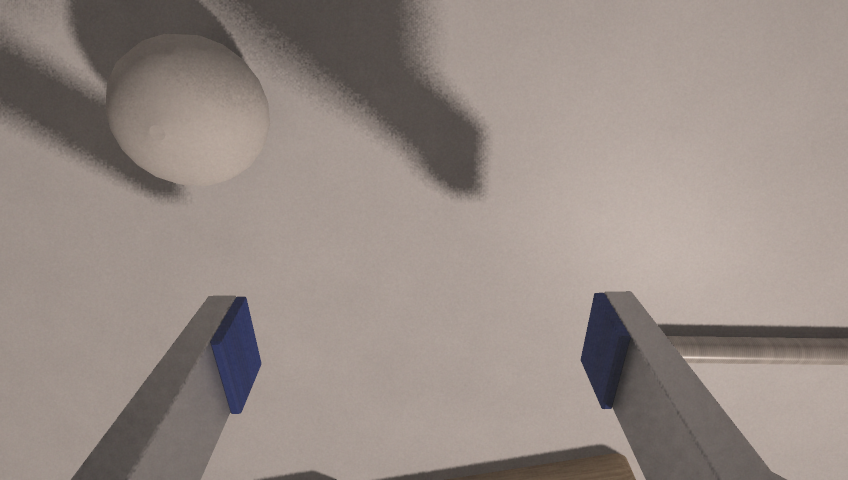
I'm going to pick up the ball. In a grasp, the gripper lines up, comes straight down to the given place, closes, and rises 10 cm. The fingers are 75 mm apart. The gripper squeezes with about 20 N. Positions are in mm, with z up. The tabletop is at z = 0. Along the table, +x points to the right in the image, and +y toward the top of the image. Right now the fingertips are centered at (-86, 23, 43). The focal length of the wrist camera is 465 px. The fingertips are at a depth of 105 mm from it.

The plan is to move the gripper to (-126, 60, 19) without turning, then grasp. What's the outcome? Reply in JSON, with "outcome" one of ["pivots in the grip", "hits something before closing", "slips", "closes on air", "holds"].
{"outcome": "holds"}

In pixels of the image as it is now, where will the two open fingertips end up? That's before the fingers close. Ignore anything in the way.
(85, 137) and (410, 134)

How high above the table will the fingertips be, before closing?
19 mm

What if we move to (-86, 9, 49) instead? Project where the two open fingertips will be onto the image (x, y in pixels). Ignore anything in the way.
(257, 397) and (585, 392)

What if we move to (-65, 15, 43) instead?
(349, 355) and (668, 351)

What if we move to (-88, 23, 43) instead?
(247, 330) and (578, 327)

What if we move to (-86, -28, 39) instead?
(290, 461) and (552, 457)

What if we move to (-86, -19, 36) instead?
(288, 432) and (554, 429)

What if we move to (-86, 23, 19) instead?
(281, 274) and (559, 271)

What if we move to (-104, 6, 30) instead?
(211, 351) and (492, 348)
